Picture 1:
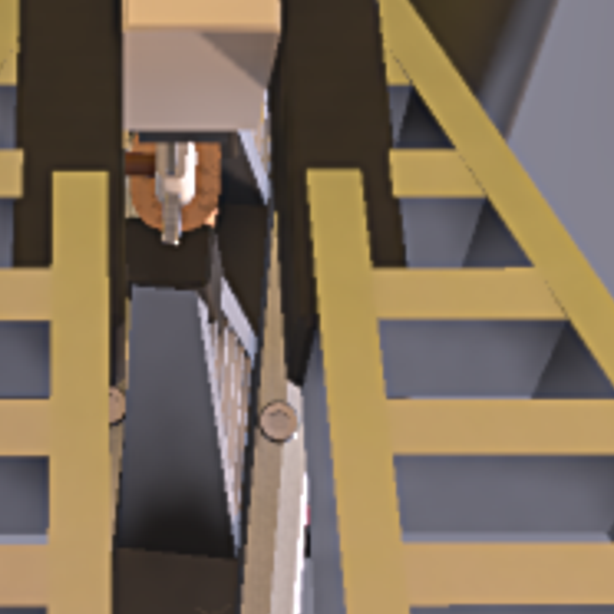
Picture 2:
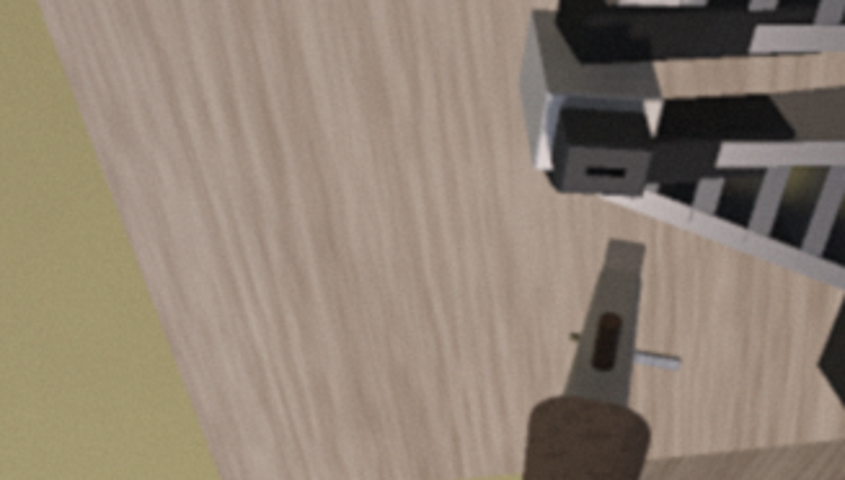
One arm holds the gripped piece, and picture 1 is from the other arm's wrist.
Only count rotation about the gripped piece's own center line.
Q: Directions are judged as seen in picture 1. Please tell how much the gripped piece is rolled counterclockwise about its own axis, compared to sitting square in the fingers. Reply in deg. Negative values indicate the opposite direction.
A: +3
